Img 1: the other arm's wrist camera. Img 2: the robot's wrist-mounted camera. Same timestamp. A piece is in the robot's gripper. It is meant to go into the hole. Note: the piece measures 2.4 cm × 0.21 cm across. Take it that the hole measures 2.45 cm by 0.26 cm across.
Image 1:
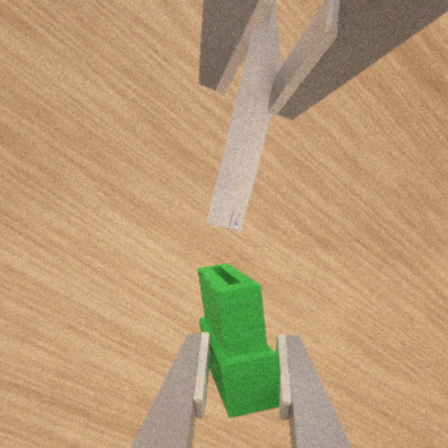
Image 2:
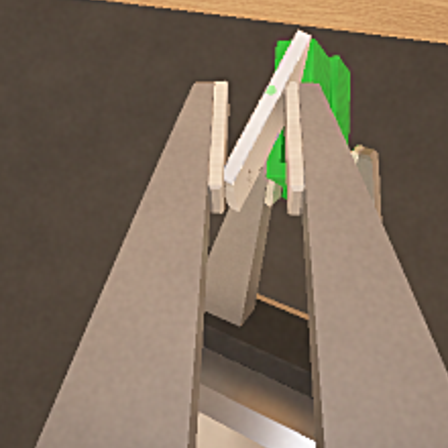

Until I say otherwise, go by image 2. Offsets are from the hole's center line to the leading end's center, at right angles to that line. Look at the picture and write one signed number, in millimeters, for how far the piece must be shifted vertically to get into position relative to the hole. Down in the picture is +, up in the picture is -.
-12.6 mm

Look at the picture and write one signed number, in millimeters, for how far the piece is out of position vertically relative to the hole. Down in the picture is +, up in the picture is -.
+12.6 mm

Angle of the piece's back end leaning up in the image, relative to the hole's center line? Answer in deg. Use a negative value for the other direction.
-4

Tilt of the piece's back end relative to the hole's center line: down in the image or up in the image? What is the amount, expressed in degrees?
down, 4°

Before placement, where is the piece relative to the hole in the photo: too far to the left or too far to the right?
It's too far to the left.

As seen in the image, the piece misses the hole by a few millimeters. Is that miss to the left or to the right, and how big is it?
To the left, 2.2 mm

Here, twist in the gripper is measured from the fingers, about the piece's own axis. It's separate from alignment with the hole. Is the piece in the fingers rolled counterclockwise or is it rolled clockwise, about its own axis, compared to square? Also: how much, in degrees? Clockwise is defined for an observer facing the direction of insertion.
clockwise, 27°

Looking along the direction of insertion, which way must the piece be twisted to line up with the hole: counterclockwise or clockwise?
counterclockwise

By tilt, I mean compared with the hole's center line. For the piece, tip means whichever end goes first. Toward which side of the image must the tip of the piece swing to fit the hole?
Right

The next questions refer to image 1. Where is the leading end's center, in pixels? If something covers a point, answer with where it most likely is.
(226, 228)

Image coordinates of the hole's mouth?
(223, 274)

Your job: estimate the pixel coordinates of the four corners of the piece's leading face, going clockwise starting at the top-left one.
(206, 223), (231, 229), (240, 232), (218, 226)

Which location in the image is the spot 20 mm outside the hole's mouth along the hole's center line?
(211, 182)

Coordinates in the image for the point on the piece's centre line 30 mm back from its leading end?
(270, 53)

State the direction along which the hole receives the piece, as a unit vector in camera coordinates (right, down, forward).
[0.13, 0.95, 0.29]

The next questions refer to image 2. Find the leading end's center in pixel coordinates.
(263, 152)

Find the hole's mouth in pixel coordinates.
(290, 105)

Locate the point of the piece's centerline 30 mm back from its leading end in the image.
(266, 107)

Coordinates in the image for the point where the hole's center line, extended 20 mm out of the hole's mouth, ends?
(254, 71)

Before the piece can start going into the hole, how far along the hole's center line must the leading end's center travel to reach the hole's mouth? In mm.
10.9 mm

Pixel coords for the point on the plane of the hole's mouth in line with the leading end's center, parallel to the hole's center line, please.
(283, 165)

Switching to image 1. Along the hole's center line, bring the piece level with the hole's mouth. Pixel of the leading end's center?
(233, 284)

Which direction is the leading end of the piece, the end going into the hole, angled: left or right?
left
